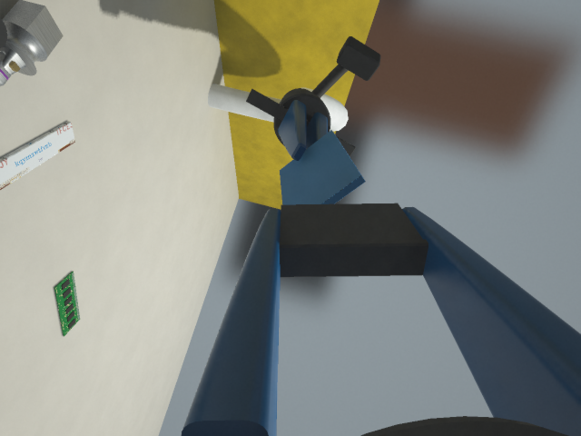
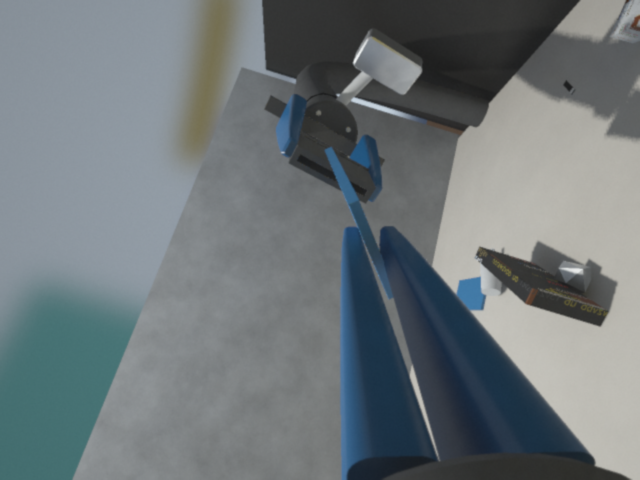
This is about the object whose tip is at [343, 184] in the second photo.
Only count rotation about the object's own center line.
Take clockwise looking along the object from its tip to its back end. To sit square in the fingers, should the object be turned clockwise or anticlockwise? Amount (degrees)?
23 degrees anticlockwise
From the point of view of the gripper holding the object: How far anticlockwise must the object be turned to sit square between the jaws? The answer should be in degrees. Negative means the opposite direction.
-23
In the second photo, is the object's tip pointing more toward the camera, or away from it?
away
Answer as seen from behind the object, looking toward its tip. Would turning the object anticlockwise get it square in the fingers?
no
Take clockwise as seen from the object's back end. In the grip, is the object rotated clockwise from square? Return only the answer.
no
